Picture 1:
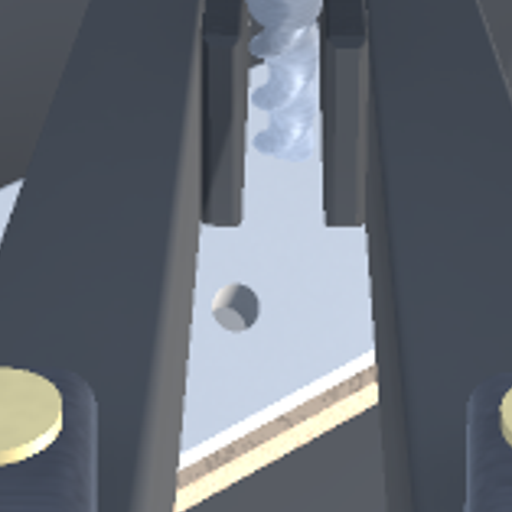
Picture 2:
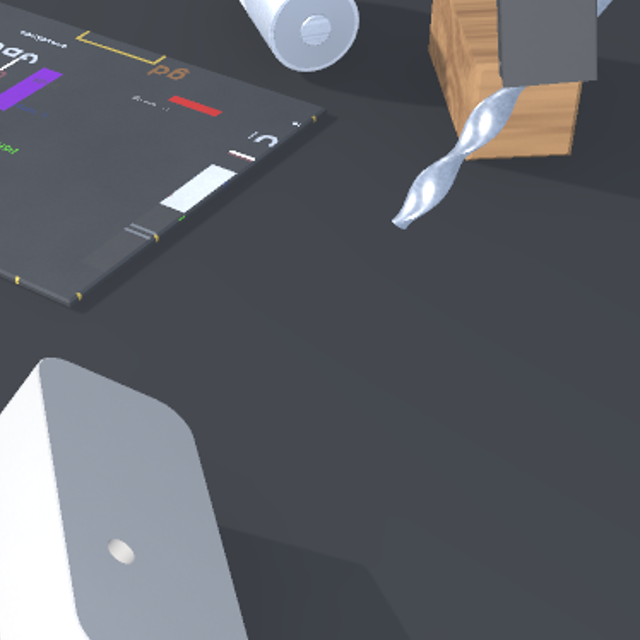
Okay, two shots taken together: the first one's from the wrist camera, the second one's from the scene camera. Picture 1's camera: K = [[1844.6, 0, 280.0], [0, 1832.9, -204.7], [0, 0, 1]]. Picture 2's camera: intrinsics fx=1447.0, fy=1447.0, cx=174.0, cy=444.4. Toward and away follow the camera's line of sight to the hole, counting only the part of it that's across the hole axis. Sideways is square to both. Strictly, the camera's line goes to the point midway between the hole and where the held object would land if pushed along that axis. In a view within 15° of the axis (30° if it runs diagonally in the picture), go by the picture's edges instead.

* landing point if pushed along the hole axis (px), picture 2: (126, 543)
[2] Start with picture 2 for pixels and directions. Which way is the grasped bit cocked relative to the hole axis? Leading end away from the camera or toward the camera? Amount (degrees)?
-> 7° toward
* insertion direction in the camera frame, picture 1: [-0.11, 0.43, 0.90]
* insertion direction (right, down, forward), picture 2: [-0.56, 0.68, 0.47]
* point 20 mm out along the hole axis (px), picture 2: (193, 466)
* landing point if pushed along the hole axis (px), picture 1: (210, 305)
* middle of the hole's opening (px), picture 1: (236, 307)
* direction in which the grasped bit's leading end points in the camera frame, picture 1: [0.00, 0.44, 0.90]
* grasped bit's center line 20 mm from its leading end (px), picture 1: (284, 65)
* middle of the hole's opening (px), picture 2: (121, 551)
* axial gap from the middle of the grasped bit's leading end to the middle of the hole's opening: 68.1 mm
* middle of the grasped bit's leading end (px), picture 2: (399, 224)
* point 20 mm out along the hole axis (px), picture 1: (254, 272)
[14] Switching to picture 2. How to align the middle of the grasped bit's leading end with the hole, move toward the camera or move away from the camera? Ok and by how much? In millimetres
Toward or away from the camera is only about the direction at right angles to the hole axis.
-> 2.8 mm toward
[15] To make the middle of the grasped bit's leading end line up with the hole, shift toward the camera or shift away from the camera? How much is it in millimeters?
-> 2.8 mm toward
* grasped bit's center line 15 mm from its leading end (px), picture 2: (472, 137)
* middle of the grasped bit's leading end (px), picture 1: (283, 145)
